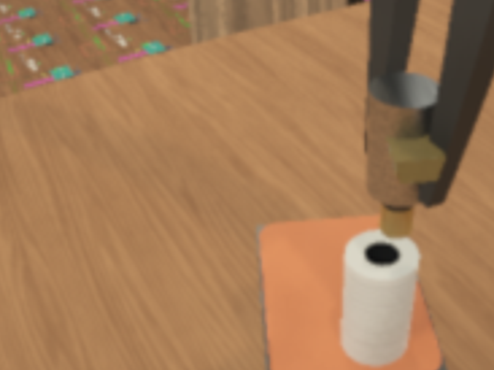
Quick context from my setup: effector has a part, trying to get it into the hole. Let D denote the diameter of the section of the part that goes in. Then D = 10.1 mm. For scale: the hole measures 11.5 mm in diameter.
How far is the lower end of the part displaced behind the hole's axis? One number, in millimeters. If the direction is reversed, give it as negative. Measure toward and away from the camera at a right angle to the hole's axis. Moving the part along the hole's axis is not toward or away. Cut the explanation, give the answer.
2.6
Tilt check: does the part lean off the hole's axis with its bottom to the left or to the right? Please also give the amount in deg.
0 degrees
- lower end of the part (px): (395, 229)
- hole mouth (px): (382, 254)
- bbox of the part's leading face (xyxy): [380, 219, 411, 239]
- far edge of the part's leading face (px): (396, 219)
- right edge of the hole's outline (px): (400, 255)
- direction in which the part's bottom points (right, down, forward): [0.05, 0.82, 0.58]
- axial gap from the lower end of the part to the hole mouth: 8.2 mm
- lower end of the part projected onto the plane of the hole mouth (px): (393, 249)
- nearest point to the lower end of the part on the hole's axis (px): (383, 233)
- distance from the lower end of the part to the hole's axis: 4.3 mm
